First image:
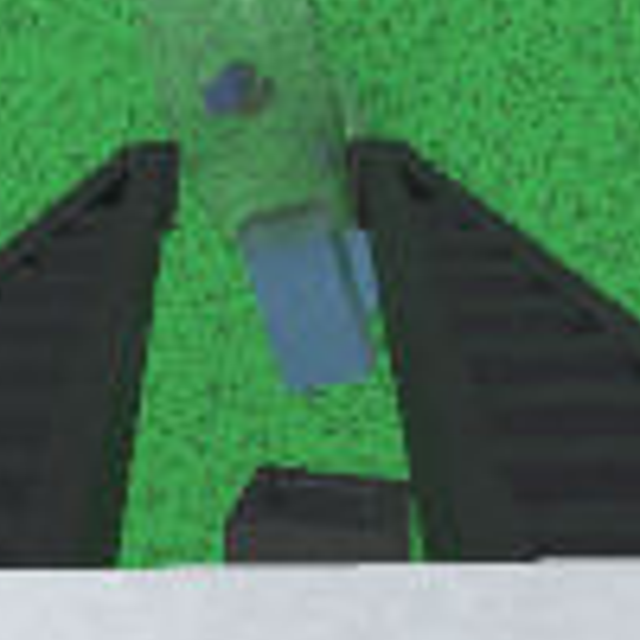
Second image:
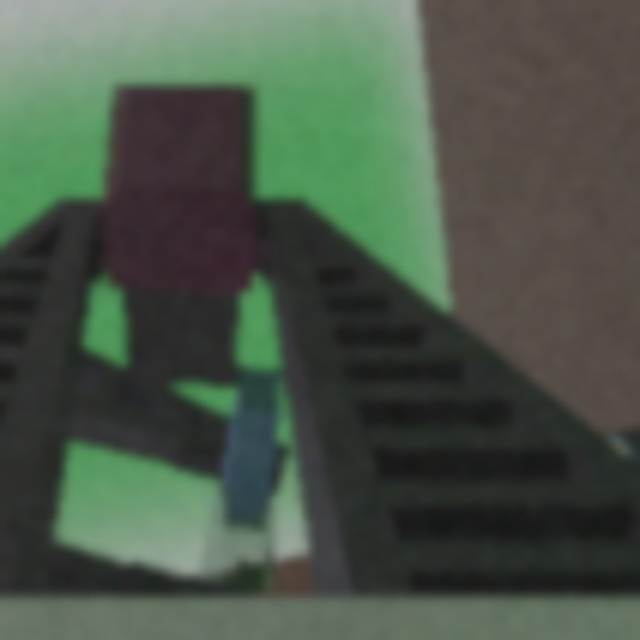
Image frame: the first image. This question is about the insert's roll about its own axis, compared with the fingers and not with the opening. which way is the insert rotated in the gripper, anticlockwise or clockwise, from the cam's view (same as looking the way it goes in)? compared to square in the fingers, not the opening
clockwise

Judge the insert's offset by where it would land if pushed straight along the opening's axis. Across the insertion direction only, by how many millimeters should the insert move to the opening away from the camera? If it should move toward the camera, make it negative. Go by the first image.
-9.3 mm

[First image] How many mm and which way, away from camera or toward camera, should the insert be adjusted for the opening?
9.3 mm toward the camera.

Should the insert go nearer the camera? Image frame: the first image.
Yes

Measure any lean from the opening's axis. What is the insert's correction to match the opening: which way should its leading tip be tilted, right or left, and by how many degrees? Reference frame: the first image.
Left, 16 degrees

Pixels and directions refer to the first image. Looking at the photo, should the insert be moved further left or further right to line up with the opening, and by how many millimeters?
Further left, 1.3 mm

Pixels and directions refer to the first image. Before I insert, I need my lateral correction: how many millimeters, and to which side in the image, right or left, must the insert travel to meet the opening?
1.3 mm, left
